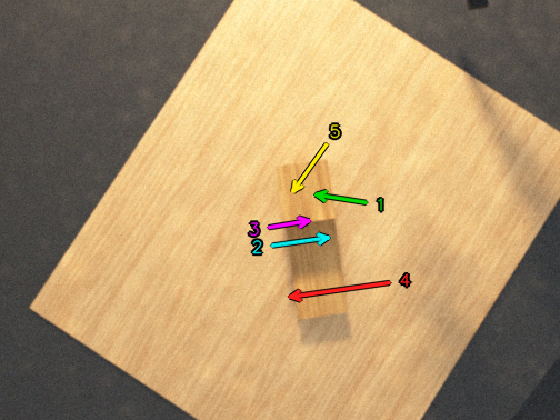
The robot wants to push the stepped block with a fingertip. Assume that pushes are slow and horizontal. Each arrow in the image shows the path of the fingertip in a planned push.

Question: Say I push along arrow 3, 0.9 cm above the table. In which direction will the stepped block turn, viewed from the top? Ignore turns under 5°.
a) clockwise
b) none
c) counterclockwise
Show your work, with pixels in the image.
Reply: The push goes from [269, 227] to [308, 220].
In the image, it goes mostly right.
The center of mass is at [309, 220].
The push's line passes through the center of mass.
Pushing right, through the center of mass, slides it with almost no turn.
Answer: b
